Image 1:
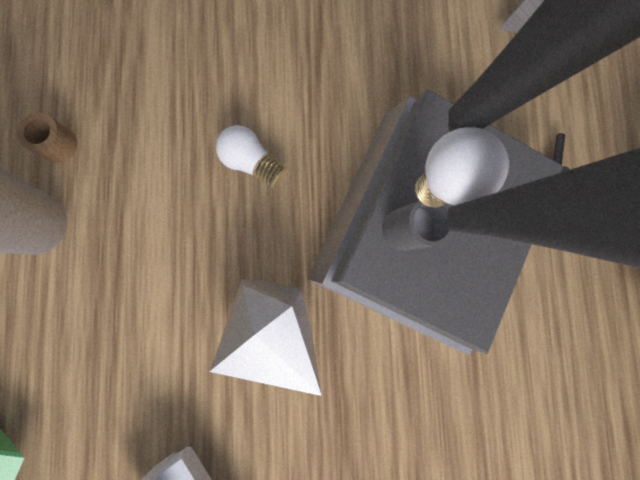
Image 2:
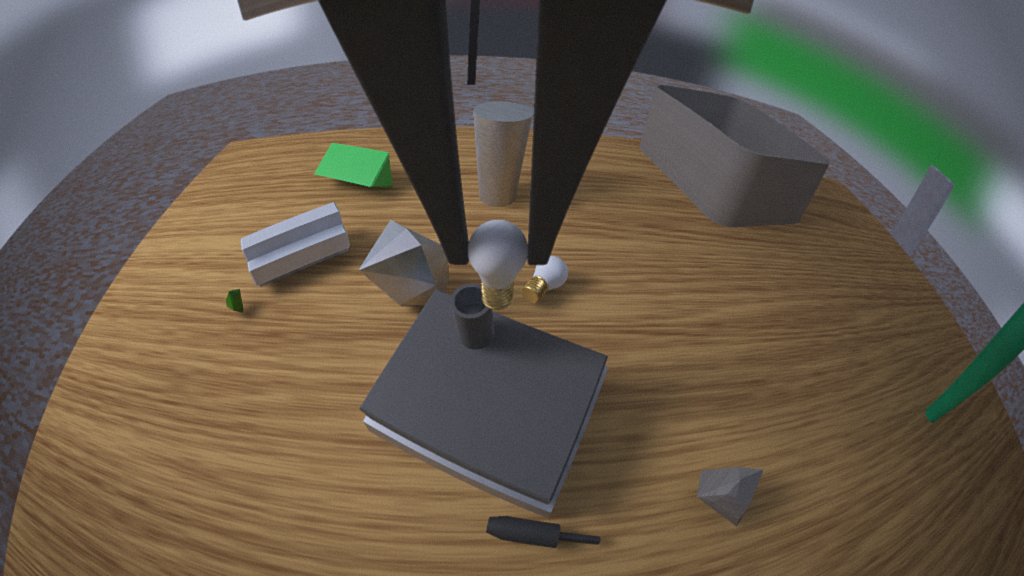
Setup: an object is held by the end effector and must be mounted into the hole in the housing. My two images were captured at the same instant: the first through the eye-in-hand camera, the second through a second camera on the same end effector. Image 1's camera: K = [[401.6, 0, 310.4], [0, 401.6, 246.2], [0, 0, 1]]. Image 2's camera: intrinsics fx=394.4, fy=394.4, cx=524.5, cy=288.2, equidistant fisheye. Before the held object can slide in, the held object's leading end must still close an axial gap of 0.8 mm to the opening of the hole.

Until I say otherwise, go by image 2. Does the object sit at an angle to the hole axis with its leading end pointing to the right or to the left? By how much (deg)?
Left, 2.8 deg

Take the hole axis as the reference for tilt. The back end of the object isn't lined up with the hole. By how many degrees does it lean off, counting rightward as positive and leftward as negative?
+2.8°

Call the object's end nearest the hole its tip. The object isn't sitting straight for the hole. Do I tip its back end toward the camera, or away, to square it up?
Toward

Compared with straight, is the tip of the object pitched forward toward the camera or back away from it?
The tip is pitched forward toward the camera.
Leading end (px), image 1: (432, 189)
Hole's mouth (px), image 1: (432, 221)
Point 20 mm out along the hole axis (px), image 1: (465, 213)
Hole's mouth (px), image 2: (470, 300)
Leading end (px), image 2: (497, 298)
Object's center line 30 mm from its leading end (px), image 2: (498, 238)
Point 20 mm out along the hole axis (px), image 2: (465, 268)
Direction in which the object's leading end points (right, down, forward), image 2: [-0.06, 0.67, 0.74]
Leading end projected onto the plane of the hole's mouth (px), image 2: (497, 299)
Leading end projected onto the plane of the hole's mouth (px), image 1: (431, 190)

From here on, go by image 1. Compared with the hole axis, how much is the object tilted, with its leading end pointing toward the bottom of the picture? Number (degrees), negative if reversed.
4.1
